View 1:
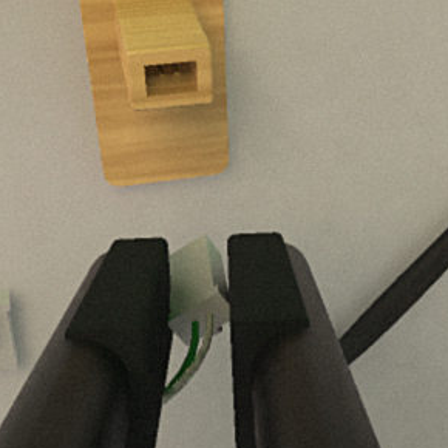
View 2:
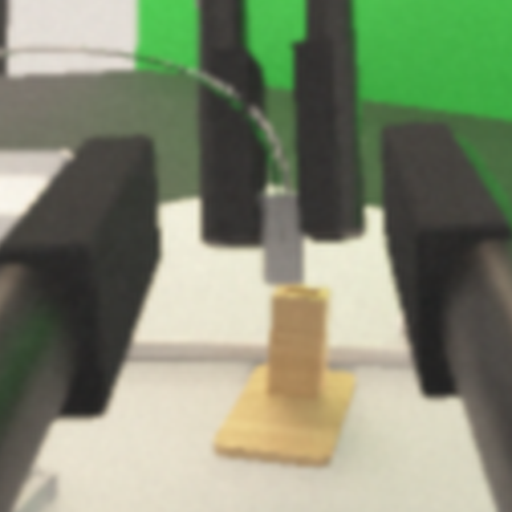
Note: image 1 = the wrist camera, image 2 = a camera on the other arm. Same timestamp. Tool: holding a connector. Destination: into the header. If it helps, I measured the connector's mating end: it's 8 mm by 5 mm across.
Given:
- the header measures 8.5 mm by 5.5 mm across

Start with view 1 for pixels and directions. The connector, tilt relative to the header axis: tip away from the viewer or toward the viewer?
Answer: Away
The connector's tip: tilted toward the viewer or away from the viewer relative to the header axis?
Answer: Away
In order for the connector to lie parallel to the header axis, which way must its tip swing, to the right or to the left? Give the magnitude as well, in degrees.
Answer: Left, 3.7°
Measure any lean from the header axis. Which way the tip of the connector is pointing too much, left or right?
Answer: It points too much to the right.
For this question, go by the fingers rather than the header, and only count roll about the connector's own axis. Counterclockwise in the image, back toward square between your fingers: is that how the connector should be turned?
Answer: No
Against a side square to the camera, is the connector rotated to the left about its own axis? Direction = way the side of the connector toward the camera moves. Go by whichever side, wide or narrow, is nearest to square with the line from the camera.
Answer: Yes
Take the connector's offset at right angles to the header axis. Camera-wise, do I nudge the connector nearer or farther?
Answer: nearer
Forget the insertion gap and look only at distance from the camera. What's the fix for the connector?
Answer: Move it toward the camera.
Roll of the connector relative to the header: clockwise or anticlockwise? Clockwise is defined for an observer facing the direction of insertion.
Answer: Anticlockwise
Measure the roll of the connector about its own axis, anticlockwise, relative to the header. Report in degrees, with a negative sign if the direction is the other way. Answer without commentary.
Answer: 30.0
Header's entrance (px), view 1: [171, 78]
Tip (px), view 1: [193, 254]
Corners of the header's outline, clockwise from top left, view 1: [143, 65], [196, 60], [198, 91], [146, 97]
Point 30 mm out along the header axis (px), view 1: [202, 172]
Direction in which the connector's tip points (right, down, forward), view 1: [-0.14, -0.50, 0.86]
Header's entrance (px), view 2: [302, 290]
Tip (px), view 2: [283, 283]
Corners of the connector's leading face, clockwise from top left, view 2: [262, 283], [296, 280], [304, 284], [269, 287]
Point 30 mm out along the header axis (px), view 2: [308, 169]
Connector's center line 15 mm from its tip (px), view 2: [282, 214]
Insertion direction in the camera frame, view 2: [-0.06, 0.99, 0.16]
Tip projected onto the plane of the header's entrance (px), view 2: [281, 328]
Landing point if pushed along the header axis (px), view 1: [184, 222]
